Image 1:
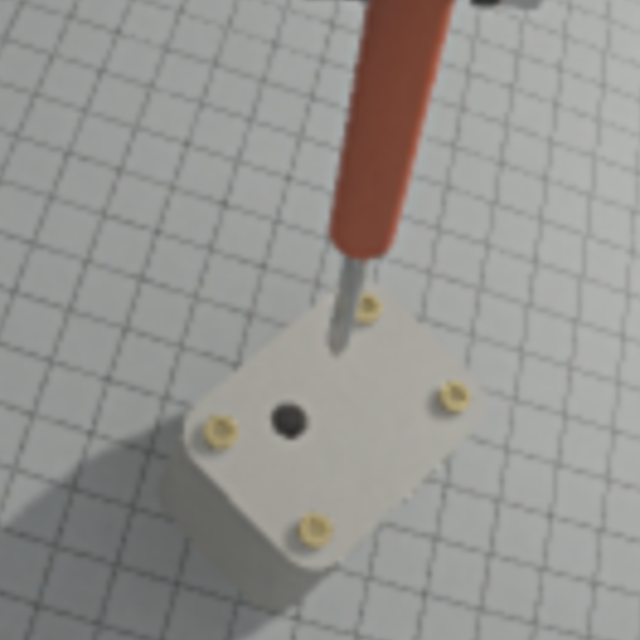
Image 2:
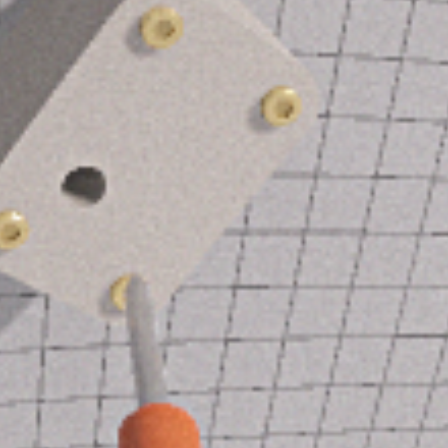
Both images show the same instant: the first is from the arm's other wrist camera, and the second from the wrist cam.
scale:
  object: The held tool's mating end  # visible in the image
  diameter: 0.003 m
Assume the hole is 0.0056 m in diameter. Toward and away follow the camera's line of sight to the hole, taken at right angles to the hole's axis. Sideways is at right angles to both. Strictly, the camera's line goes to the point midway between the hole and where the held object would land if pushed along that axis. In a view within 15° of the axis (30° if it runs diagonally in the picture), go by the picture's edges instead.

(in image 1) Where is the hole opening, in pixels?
(289, 420)

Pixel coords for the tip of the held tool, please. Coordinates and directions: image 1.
(335, 357)

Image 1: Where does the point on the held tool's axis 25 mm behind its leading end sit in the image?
(356, 254)

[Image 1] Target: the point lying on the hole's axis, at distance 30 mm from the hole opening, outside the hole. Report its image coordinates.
(346, 328)

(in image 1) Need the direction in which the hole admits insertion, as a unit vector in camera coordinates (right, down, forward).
[-0.26, 0.47, 0.84]

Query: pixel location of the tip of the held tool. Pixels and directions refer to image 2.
(134, 273)

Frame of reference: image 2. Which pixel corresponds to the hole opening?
(83, 187)

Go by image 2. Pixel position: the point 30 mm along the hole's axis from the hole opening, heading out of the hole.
(145, 312)

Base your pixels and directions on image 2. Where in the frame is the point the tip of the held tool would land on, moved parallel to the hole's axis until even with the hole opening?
(90, 185)

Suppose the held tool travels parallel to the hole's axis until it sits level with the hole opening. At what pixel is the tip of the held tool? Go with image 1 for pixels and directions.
(294, 421)

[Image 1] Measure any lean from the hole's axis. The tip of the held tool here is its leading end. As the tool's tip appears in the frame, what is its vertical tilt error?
Tip tilted down

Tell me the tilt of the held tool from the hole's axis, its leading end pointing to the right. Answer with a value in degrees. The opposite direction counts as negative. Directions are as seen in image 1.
10

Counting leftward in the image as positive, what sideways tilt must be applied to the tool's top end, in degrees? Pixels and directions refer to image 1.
-10°

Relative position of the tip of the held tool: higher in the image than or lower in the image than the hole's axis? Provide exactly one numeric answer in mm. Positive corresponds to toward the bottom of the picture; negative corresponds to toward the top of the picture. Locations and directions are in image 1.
0
